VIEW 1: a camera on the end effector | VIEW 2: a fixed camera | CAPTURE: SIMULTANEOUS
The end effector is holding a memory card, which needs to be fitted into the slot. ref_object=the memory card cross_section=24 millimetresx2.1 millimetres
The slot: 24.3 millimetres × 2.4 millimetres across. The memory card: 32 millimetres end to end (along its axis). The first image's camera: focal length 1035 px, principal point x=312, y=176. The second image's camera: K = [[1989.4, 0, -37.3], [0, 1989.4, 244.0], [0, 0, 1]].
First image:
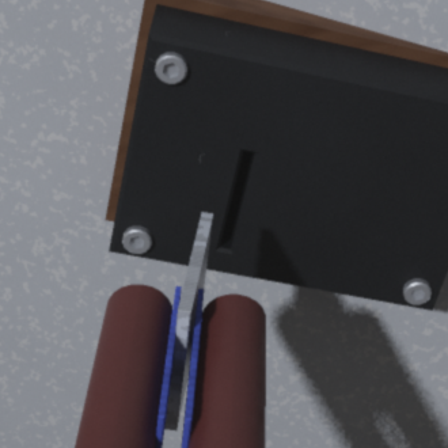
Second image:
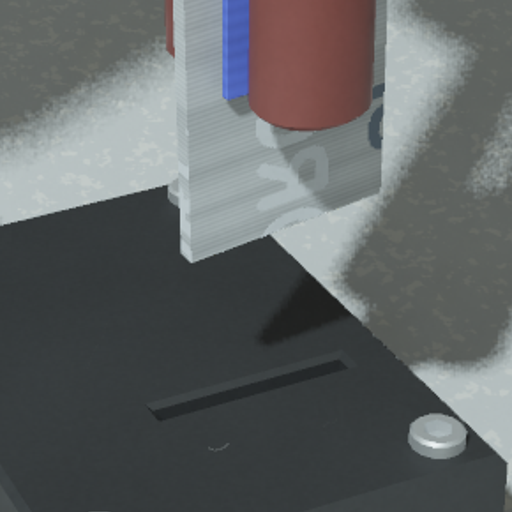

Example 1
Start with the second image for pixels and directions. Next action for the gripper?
Tilt the memory card's tail end 5° farther from the camera, pivoting on its leading end. Turn it 5° clockwise, as seen from its tail end. Move the memory card 3.1 mm left and 5.2 mm farther from the camera. Then slide it straight in.
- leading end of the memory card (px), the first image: x=201, y=267
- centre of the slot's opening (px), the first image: x=236, y=203
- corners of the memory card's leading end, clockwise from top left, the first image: x=202, y=211, x=213, y=213, x=200, y=321, x=189, y=319
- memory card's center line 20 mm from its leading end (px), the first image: x=187, y=329
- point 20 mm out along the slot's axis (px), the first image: x=233, y=257
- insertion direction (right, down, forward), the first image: [-0.03, -0.50, 0.86]
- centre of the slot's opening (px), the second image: x=252, y=384
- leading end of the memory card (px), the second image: x=282, y=224
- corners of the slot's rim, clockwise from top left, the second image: x=152, y=405, x=339, y=354, x=349, y=364, x=161, y=416
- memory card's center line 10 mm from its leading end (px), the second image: x=282, y=145
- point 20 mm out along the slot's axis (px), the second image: x=253, y=236
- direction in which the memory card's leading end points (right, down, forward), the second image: [0.09, 0.81, 0.57]
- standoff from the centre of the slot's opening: 24.7 mm
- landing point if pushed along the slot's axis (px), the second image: x=279, y=411
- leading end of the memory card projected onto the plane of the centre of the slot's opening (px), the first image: x=208, y=199
